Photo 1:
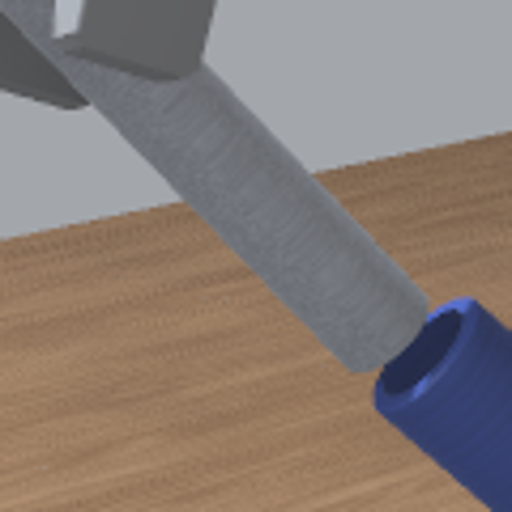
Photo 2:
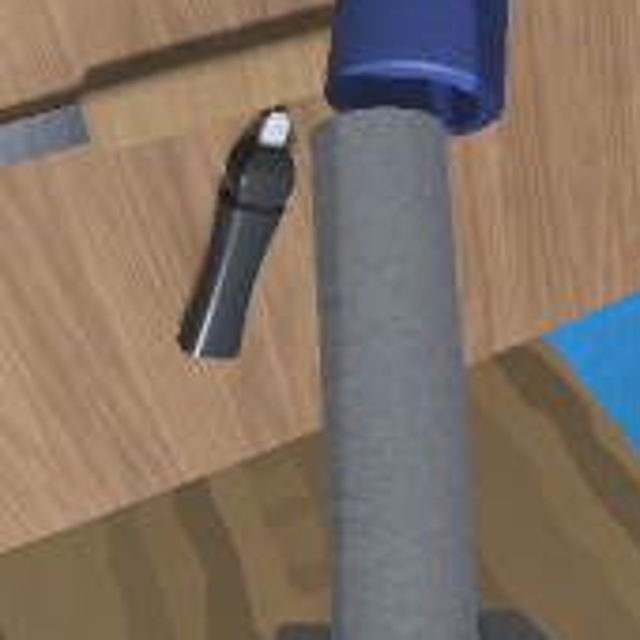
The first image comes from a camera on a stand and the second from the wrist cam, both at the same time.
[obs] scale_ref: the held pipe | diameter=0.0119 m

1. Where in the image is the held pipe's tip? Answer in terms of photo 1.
[386, 331]

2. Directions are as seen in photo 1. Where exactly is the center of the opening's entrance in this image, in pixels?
[422, 352]

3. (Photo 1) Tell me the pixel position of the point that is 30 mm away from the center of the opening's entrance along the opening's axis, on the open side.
[223, 177]

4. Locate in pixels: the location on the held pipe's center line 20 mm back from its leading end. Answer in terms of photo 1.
[271, 211]

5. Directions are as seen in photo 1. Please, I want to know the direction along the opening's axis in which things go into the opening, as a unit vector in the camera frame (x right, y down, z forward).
[0.73, 0.65, 0.19]

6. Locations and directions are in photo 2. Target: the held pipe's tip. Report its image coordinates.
[376, 133]

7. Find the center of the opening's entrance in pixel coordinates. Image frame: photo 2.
[413, 105]

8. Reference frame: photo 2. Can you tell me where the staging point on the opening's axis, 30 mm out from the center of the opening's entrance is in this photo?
[382, 442]

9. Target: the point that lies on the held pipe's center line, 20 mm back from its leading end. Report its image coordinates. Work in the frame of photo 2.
[391, 361]

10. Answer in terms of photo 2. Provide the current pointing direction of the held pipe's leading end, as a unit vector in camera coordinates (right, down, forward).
[-0.04, -0.96, 0.27]

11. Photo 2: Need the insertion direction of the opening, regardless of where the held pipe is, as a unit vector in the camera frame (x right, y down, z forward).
[0.11, -0.95, 0.29]

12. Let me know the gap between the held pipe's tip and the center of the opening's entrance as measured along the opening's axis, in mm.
3.6

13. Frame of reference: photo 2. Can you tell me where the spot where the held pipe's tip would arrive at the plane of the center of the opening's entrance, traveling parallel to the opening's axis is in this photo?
[380, 96]

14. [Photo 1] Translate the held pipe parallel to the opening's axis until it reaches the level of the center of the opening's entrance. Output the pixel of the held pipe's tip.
[410, 352]

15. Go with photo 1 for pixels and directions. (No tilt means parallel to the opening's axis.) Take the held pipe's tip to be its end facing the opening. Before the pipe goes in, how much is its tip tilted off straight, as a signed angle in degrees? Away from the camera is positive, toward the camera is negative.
+7.8°

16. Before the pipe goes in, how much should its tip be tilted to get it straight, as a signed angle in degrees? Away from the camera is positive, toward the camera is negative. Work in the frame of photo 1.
-7.8°

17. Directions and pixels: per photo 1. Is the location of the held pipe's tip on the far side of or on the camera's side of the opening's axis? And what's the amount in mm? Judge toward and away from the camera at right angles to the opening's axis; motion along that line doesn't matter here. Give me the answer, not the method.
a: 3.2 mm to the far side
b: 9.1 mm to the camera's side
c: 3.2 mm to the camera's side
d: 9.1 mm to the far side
a

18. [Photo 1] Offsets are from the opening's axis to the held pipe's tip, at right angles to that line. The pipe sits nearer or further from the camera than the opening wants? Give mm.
Further, 3.2 mm.

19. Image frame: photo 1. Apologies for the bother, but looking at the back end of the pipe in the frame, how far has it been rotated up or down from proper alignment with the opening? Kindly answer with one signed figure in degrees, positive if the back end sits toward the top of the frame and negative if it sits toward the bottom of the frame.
+4.5°

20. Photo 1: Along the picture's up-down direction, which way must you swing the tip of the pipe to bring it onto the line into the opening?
Upward

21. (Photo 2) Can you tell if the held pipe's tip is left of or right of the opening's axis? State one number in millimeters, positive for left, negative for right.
3.0

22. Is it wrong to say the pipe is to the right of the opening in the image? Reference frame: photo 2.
Yes
